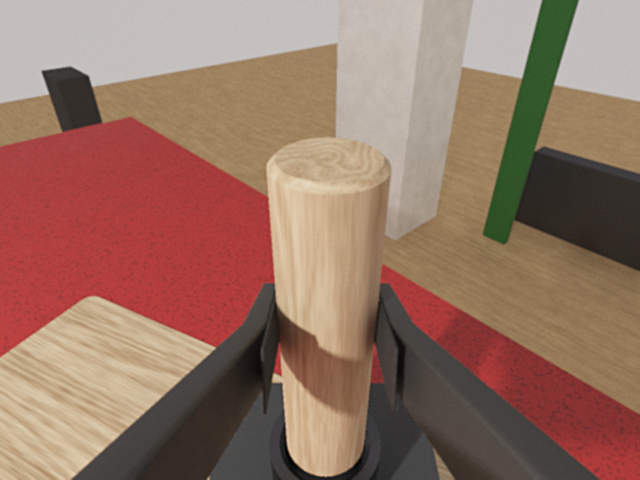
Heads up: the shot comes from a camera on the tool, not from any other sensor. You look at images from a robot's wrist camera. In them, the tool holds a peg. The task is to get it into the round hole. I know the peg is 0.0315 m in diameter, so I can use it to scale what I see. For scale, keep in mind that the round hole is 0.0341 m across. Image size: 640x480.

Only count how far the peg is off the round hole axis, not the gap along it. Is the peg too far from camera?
No
